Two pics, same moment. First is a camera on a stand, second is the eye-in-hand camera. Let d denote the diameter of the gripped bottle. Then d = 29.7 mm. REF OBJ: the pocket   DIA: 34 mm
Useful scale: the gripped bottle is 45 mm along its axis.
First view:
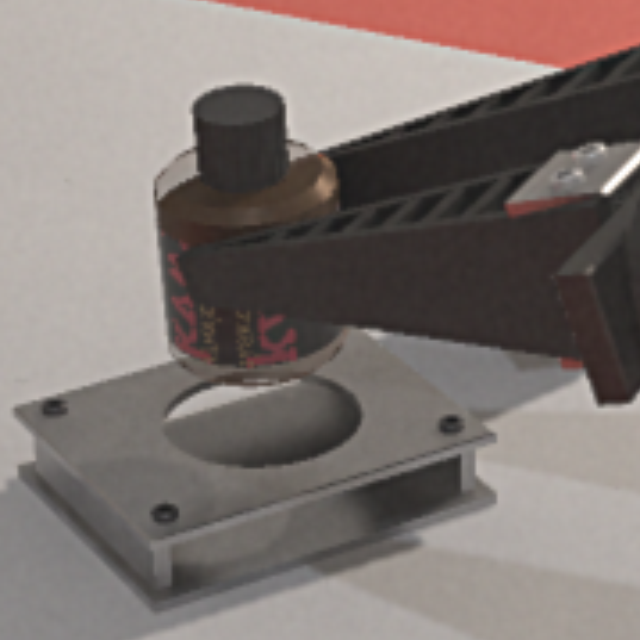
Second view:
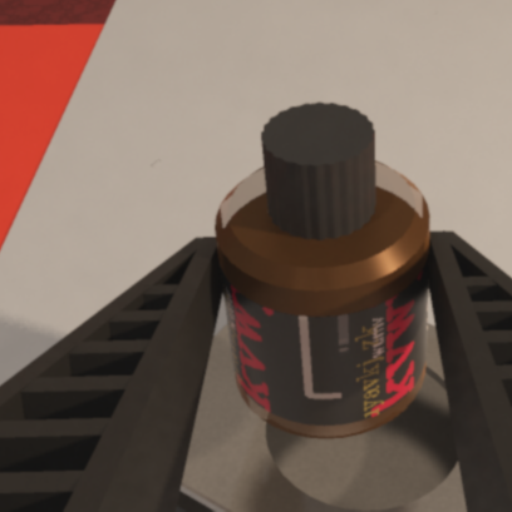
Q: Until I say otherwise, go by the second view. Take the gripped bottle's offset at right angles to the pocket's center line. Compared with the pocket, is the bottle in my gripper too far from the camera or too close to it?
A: It's too close to the camera.

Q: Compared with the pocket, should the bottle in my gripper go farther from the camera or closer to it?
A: It should go farther from the camera.

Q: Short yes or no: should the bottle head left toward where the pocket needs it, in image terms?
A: No

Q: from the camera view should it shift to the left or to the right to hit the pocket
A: to the right

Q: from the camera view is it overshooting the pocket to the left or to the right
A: to the left

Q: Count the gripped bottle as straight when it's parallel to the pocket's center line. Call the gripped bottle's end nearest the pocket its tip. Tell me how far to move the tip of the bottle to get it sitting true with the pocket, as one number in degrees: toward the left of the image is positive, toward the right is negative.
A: 3°

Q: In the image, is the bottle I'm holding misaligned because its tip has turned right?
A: Yes
